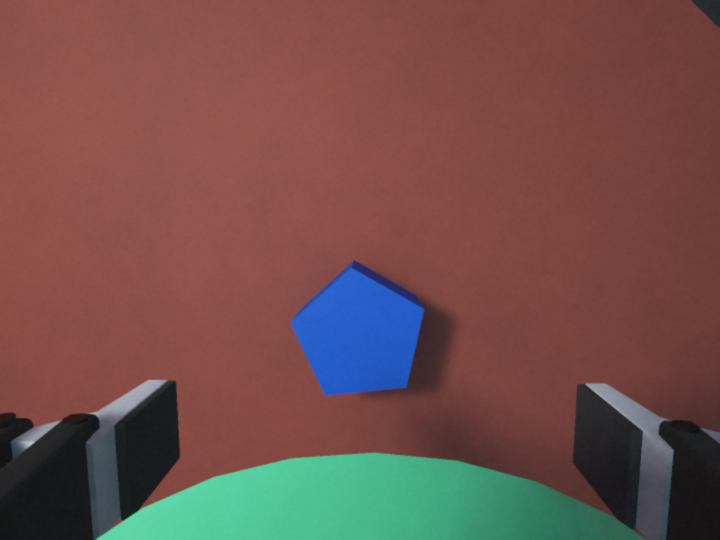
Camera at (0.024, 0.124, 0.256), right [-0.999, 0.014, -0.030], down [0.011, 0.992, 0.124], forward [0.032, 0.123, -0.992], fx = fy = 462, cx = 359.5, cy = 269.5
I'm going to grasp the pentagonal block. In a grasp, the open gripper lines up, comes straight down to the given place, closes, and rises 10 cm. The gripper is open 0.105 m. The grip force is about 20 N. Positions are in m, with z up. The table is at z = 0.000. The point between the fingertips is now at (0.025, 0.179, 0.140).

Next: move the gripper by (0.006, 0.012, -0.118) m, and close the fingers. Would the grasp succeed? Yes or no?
Yes
